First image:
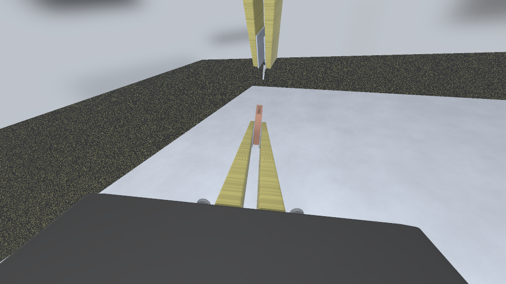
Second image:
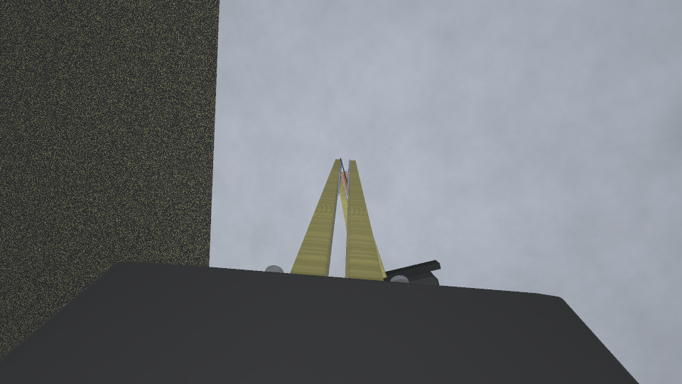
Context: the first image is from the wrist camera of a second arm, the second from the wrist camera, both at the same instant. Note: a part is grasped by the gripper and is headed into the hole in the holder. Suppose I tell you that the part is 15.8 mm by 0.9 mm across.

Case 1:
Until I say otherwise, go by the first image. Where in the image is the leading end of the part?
(263, 78)

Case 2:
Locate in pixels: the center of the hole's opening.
(259, 109)

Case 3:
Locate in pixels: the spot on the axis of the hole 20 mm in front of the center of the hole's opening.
(261, 85)

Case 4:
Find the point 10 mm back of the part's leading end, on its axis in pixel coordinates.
(264, 64)

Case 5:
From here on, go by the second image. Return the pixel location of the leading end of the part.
(344, 174)

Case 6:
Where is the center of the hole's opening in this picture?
(346, 183)

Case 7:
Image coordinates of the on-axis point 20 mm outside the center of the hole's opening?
(347, 185)

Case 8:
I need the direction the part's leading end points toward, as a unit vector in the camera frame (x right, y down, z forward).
[0.04, -0.01, 1.00]

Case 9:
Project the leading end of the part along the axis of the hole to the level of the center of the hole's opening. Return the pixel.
(344, 173)

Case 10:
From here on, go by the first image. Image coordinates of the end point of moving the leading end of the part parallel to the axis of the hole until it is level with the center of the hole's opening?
(260, 105)

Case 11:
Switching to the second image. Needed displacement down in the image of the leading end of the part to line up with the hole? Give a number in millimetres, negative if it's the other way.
8.9

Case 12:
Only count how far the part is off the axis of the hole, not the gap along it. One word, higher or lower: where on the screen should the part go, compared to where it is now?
lower

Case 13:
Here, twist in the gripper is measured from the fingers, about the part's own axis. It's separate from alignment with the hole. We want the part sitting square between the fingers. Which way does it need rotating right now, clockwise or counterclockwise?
It needs rotating clockwise, by 20°.

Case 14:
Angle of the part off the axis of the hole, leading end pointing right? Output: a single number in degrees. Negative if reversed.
2

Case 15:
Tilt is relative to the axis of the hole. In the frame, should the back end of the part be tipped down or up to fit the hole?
down

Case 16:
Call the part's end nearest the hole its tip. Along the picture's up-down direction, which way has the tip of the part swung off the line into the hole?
Downward

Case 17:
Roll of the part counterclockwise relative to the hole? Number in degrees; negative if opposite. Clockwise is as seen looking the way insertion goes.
2

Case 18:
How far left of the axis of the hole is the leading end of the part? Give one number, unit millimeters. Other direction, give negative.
1.6

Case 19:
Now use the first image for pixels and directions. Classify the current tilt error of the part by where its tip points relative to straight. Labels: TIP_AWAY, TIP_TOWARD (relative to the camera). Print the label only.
TIP_TOWARD
